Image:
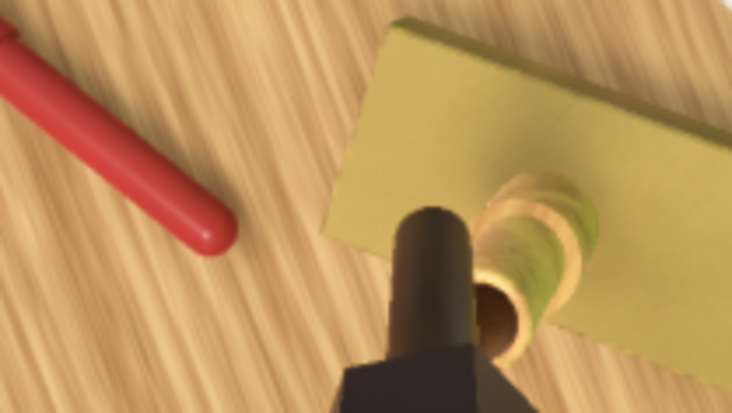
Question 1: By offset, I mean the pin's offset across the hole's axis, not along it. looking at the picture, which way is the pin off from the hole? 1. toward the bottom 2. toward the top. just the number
2
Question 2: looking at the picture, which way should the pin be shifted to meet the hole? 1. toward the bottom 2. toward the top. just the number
1
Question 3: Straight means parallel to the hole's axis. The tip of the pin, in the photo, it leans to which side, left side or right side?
left
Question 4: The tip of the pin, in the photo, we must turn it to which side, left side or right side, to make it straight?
right
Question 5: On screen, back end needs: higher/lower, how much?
Higher, 6°
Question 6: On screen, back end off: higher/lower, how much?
Lower, 6°
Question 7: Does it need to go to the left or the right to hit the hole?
right
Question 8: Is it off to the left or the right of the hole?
left
